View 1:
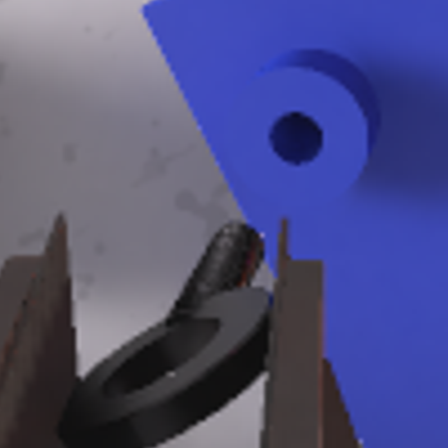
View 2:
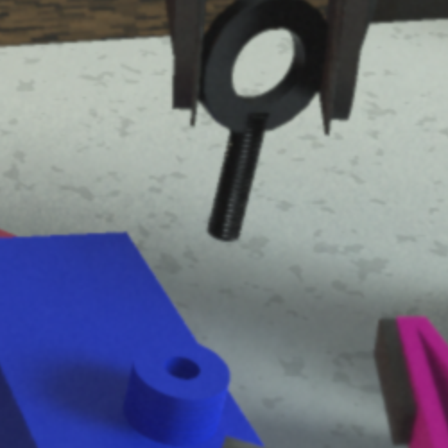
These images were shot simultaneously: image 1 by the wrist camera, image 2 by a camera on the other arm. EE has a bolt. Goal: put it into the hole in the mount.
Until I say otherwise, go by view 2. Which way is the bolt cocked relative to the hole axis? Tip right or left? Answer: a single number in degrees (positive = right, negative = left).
1

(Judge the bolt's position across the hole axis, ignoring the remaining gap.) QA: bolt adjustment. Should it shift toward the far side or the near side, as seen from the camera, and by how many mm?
Near side, 5 mm

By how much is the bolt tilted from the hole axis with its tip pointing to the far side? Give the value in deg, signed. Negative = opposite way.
-3

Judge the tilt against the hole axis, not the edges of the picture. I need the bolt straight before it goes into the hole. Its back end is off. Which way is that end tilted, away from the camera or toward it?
Away from the camera.

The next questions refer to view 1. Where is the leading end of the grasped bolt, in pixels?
(239, 246)

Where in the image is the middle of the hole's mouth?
(296, 138)

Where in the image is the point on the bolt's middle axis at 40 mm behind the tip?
(146, 416)

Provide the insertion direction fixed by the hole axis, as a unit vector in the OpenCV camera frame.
[0.14, -0.16, 0.98]

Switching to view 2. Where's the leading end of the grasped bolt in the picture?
(223, 234)

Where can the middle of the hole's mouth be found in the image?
(182, 368)

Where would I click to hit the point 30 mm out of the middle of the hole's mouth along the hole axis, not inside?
(217, 226)

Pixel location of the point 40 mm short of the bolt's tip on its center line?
(275, 11)

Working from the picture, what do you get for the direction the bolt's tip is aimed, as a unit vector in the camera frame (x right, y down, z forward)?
[-0.17, 0.83, 0.54]

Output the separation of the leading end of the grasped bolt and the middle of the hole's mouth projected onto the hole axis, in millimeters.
26 mm

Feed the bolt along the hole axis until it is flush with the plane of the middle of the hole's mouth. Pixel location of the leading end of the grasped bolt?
(192, 353)

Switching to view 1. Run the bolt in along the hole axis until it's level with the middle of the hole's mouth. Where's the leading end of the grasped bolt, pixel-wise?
(283, 177)
